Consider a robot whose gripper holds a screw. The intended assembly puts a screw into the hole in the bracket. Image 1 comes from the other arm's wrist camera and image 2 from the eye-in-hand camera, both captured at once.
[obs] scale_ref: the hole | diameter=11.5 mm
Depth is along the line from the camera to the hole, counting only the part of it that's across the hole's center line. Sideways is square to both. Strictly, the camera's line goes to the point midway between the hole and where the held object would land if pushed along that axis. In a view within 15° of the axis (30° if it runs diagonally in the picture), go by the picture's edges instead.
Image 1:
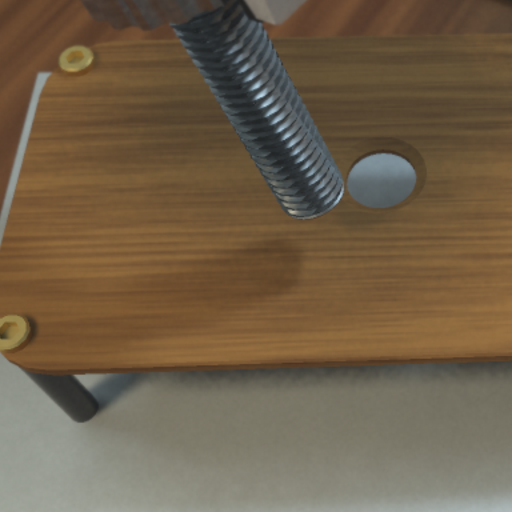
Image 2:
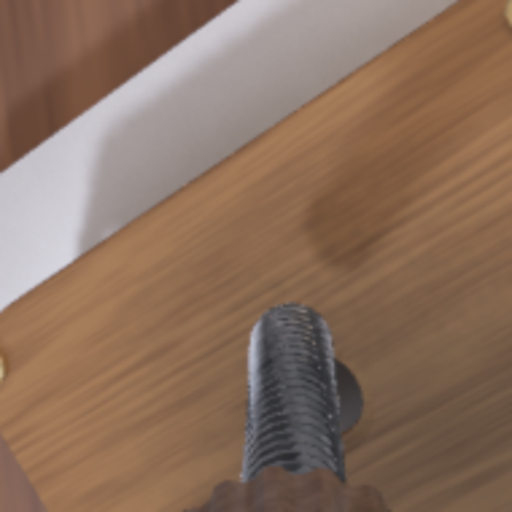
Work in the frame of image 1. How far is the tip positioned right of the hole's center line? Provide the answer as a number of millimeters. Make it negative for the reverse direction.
-11

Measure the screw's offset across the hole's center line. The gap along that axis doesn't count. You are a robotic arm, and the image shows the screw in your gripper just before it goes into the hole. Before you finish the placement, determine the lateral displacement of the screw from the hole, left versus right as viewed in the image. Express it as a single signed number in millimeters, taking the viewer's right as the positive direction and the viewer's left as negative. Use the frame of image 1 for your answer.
-11 mm

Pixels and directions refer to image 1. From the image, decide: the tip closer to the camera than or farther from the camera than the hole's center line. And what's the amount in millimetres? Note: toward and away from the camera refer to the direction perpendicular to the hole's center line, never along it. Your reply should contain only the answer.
Closer, 9 mm

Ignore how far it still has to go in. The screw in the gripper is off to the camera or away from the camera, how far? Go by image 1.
To the camera, 9 mm.

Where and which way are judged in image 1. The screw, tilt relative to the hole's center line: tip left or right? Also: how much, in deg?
Right, 10 degrees

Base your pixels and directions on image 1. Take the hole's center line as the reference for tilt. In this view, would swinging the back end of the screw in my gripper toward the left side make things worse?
Yes

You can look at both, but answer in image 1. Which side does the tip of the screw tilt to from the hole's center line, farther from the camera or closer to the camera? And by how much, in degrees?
Closer, 12 degrees

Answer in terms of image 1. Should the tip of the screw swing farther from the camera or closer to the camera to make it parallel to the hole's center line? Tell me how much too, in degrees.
Farther, 12 degrees

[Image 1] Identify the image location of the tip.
[314, 195]

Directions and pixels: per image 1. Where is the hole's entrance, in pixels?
[380, 174]

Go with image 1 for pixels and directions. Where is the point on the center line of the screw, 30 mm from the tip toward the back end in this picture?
[228, 43]

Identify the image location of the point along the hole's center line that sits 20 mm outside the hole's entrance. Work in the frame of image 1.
[366, 99]

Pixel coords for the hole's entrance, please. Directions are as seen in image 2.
[318, 400]

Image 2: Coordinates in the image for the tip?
[291, 340]

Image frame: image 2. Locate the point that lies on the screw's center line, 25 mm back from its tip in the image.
[293, 471]

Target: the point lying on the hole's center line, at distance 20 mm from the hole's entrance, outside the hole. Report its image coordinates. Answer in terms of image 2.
[277, 496]

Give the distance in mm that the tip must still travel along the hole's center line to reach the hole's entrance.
12 mm

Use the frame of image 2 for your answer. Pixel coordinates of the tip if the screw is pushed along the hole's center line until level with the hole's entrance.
[315, 295]

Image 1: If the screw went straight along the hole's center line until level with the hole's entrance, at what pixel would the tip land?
[326, 237]

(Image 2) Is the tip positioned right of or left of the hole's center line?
Left

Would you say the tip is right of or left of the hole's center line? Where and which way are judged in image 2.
Left
